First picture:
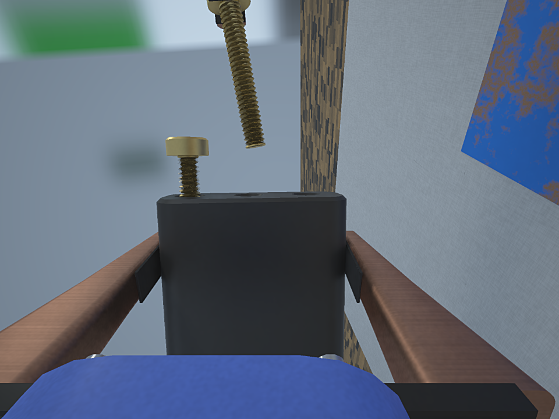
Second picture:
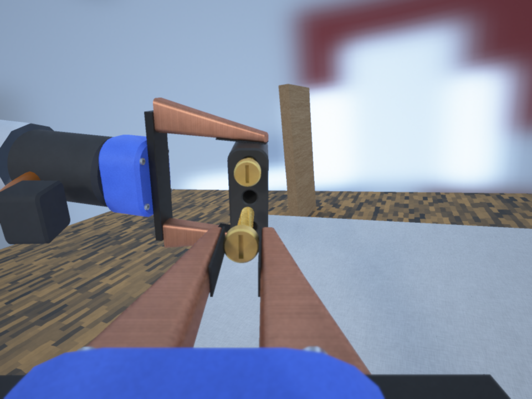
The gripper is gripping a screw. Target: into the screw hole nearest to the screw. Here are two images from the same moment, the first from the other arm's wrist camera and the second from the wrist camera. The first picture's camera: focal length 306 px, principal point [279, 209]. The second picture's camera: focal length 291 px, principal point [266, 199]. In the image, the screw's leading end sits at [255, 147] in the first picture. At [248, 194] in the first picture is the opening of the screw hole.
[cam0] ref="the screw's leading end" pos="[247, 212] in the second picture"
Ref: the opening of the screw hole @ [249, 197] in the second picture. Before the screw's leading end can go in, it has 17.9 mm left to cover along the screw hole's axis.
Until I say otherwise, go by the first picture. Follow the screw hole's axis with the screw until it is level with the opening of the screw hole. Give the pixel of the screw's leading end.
[256, 194]

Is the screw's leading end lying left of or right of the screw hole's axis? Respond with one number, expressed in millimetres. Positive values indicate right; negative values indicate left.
3.0

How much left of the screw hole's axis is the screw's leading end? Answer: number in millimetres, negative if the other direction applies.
-3.0

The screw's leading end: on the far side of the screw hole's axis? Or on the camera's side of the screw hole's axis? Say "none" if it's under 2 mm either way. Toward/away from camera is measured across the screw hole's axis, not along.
none

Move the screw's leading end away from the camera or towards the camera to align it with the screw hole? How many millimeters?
away, 0.5 mm

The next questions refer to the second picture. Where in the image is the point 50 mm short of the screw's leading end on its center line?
[242, 241]

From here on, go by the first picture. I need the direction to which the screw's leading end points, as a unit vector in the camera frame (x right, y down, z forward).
[0.17, 0.97, 0.14]

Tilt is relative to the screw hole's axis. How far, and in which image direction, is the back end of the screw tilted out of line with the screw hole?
9° to the left

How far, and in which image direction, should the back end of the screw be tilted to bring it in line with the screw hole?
9° to the right

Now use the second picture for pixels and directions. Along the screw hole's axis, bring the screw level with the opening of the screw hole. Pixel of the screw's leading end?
[249, 201]

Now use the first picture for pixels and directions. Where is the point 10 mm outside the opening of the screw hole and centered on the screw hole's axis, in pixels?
[248, 168]

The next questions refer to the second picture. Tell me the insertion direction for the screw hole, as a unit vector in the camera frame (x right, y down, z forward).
[0.00, -0.36, 0.93]

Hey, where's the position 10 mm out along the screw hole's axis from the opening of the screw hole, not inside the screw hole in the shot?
[248, 203]
